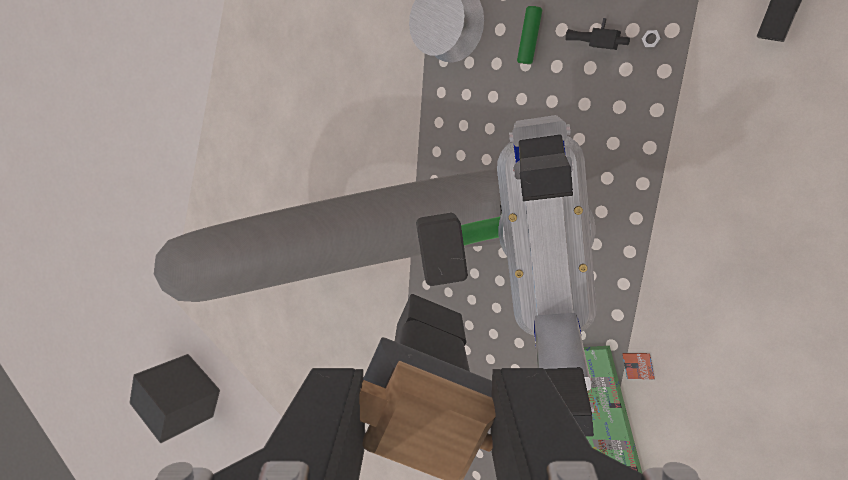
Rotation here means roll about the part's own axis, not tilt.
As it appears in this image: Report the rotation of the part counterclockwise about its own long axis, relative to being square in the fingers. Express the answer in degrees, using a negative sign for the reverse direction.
-23.6

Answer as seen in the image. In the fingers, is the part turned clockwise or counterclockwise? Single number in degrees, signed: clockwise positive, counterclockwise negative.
23.6
